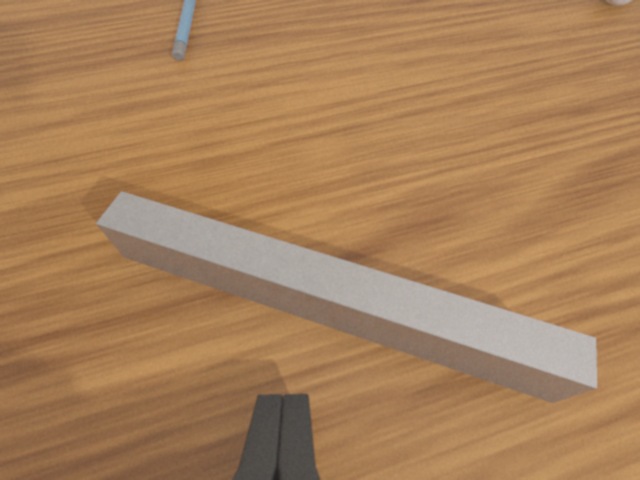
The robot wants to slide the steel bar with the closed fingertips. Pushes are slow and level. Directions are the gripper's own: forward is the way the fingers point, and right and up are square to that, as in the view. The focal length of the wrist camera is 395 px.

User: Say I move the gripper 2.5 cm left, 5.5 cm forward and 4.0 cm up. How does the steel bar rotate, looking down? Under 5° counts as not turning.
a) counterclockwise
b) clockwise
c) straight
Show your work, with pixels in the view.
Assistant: The push goes from (283, 409) to (229, 242).
In the view, it goes mostly up.
The center of mass is at (326, 291).
The push's line passes left of the center of mass.
Pushing up, left of the center of mass, turns it clockwise.
Answer: b

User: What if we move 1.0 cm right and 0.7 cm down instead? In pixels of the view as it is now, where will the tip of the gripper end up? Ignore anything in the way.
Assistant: (311, 424)
